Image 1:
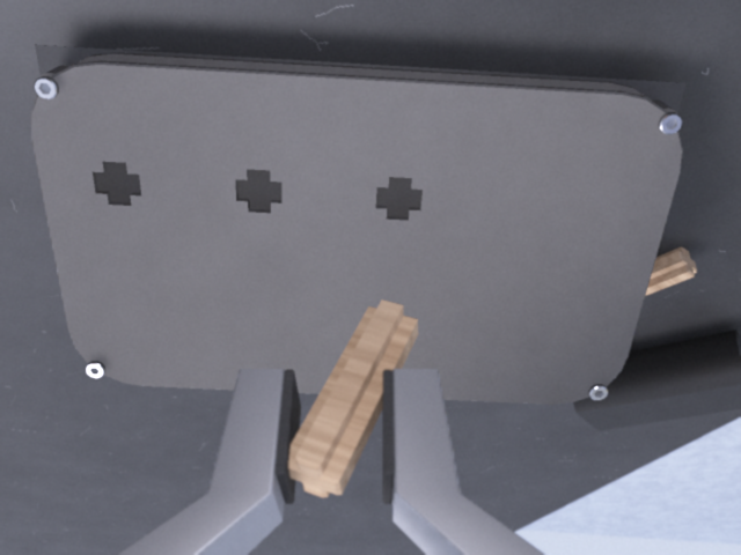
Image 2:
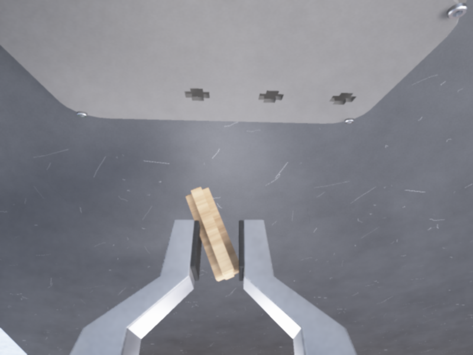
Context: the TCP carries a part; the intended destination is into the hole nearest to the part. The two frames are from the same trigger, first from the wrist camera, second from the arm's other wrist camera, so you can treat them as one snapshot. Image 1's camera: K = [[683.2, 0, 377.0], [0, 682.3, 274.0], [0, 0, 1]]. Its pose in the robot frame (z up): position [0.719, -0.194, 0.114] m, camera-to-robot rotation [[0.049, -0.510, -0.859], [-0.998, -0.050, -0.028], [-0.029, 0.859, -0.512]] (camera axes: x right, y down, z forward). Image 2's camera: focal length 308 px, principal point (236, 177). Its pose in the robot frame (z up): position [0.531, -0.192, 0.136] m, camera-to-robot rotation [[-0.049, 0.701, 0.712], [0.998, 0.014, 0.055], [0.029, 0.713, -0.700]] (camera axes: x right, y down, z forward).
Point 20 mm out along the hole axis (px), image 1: (401, 238)
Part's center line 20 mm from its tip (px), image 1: (345, 412)
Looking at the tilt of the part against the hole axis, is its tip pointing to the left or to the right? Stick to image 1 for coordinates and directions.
Right
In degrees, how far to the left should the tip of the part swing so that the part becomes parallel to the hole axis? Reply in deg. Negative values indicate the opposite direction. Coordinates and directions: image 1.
23
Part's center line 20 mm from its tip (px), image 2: (216, 241)
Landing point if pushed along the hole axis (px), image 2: (200, 89)
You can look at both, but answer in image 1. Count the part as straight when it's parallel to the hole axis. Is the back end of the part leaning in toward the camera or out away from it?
away
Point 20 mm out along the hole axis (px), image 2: (195, 140)
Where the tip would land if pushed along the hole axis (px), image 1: (390, 216)
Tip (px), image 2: (197, 193)
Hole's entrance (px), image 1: (399, 199)
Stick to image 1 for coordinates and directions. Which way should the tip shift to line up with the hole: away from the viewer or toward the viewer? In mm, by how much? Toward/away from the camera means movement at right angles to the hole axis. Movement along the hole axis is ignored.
4.1 mm toward
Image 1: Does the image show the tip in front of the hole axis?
No
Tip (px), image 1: (394, 318)
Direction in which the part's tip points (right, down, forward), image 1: [0.38, -0.66, 0.65]
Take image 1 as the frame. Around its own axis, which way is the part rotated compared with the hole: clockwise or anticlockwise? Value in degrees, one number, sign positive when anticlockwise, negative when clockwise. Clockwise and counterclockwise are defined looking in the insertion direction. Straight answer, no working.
3
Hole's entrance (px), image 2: (197, 94)
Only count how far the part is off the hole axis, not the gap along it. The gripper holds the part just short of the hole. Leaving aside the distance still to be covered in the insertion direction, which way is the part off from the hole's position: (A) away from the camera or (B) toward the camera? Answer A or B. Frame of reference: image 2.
B
